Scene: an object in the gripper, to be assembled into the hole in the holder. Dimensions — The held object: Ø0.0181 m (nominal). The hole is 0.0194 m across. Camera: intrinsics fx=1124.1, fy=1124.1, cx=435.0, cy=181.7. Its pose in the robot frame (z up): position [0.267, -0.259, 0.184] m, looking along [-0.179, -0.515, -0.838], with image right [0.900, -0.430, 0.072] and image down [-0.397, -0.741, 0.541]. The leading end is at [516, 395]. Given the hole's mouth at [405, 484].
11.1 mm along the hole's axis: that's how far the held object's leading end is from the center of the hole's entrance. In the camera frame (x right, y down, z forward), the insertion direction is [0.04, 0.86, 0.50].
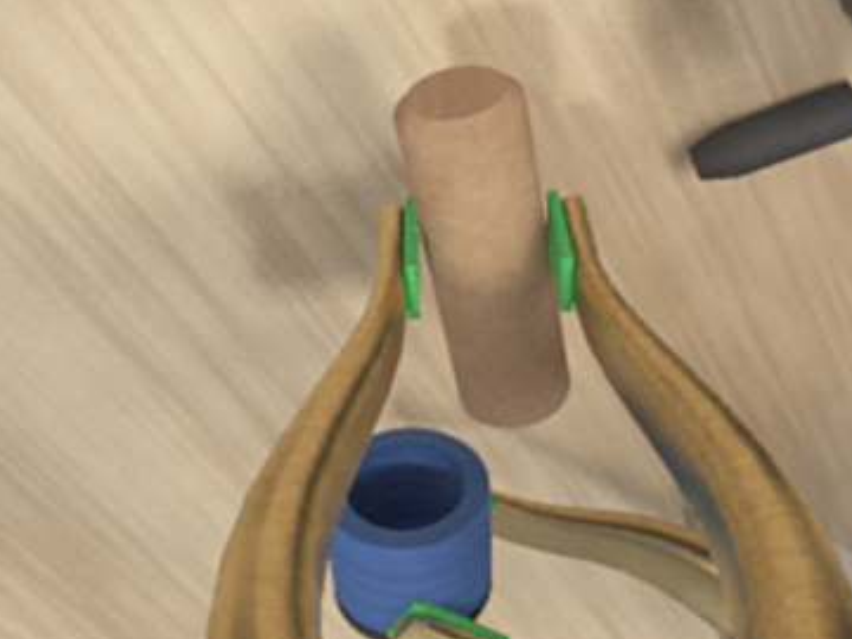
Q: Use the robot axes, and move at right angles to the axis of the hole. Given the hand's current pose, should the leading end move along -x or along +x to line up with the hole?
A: -x

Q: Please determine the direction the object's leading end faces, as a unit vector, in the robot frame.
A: [-0.26, -0.97, -0.01]

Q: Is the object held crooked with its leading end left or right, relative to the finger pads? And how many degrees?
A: 8° right

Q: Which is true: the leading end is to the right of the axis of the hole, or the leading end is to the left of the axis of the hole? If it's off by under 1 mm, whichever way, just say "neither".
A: Right

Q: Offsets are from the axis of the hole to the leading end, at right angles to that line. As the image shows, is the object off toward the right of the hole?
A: Yes

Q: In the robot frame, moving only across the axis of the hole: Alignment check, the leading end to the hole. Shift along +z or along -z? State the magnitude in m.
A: 0.006 m +z

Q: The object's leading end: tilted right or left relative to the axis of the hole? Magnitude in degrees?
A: 8° right

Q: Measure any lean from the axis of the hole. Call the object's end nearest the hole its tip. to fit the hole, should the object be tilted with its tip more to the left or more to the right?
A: left

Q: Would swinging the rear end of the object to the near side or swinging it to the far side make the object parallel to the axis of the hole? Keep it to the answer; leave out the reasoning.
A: Far side

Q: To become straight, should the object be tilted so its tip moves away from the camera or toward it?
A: It should be tilted so its tip moves toward the camera.

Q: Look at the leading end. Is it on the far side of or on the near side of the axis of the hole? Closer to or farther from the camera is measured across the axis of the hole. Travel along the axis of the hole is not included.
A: Far side

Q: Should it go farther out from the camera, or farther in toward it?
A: Farther in toward the camera, 7 mm.

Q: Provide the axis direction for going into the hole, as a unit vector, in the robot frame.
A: [-0.39, -0.92, 0.05]

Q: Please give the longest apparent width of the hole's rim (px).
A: 121

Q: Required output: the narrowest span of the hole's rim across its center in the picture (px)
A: 88

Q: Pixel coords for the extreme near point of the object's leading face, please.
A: [519, 427]

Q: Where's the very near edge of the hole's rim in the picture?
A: [404, 530]

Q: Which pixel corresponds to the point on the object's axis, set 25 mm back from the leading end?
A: [492, 276]

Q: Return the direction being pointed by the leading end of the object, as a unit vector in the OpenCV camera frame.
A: [0.18, 0.81, 0.56]

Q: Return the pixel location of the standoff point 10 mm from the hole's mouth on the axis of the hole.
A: [402, 437]

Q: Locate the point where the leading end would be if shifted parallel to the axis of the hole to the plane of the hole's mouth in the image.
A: [516, 446]

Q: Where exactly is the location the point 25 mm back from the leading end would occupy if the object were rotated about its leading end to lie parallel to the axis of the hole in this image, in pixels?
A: [514, 267]
